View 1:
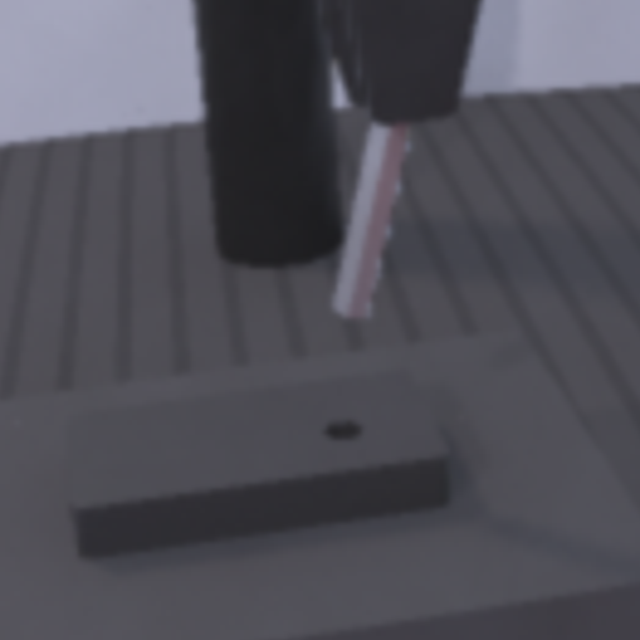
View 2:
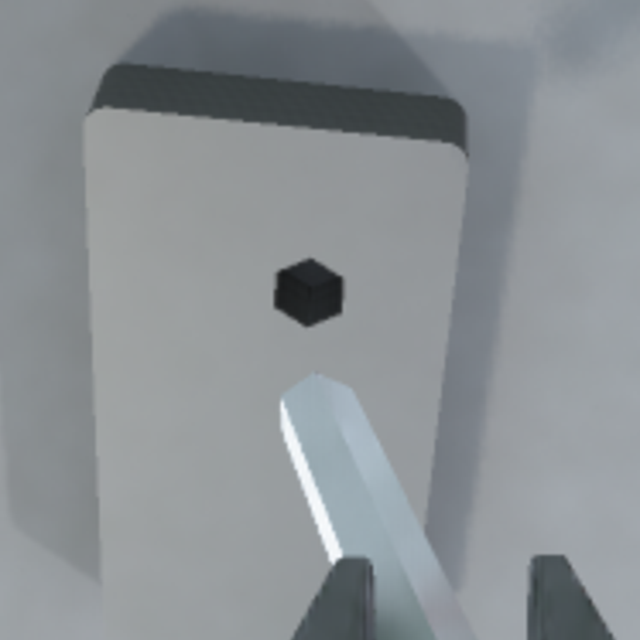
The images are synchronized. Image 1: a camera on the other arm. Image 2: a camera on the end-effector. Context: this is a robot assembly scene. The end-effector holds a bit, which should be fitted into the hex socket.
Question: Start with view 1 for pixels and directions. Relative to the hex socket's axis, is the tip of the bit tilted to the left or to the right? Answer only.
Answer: Left
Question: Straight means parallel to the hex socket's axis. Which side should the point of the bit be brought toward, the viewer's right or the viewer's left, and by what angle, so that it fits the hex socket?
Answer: The viewer's right, 13°
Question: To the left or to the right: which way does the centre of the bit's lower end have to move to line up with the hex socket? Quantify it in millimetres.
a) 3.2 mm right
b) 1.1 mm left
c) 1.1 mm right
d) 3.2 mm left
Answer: d
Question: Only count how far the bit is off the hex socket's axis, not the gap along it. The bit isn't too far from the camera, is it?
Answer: No, it isn't.
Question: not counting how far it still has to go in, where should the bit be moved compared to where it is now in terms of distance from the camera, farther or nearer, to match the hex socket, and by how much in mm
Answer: farther, 1.7 mm
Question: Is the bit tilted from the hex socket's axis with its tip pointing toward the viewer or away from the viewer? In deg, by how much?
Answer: 10 degrees away
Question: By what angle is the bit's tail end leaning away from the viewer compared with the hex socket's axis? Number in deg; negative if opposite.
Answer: -10
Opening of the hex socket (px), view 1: [343, 430]
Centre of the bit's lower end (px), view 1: [351, 309]
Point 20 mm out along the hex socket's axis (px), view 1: [337, 342]
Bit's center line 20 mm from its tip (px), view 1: [370, 222]
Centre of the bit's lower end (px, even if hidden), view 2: [316, 409]
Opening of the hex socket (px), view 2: [309, 293]
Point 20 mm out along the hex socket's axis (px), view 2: [297, 390]
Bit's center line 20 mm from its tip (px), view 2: [354, 495]
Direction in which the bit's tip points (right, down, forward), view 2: [-0.23, -0.49, 0.84]
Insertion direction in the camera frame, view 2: [-0.01, -0.65, 0.76]
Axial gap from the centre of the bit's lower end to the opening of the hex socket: 27.7 mm
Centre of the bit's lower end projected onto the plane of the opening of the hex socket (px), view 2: [330, 271]
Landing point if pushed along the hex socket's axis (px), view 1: [359, 433]
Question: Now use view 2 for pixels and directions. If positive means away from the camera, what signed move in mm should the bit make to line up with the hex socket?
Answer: +3.0 mm
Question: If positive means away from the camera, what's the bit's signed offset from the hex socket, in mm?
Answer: -3.0 mm
